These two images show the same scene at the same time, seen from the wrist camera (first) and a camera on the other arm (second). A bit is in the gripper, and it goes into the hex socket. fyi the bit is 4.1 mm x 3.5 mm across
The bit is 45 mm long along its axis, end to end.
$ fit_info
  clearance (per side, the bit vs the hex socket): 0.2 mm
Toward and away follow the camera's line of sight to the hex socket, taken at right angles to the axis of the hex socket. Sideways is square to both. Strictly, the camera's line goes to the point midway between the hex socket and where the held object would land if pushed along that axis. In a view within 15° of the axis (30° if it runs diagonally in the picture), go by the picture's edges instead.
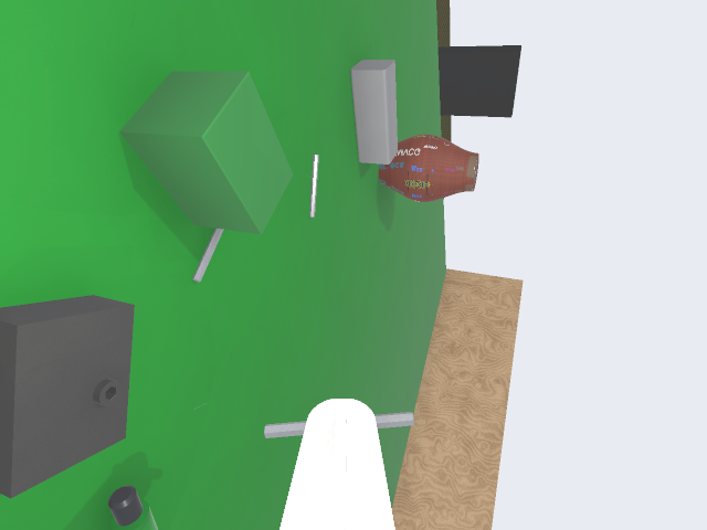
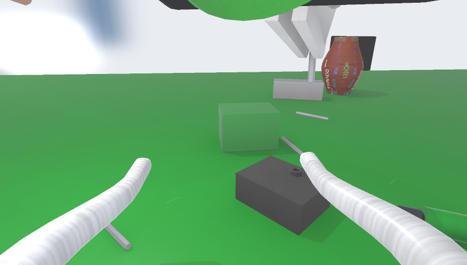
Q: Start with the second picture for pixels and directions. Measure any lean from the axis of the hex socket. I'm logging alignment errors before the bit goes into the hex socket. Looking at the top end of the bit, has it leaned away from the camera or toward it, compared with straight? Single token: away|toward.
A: away
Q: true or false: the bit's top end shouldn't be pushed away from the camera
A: true
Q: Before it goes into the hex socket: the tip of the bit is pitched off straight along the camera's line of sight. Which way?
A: Toward the lens
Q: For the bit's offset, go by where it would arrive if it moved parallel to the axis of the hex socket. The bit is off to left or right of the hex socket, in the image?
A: Right
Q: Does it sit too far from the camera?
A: Yes.
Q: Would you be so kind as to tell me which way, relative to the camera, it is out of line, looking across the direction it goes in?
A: Away from the camera
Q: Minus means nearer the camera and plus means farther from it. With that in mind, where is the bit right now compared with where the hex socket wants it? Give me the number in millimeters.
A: +5.7 mm
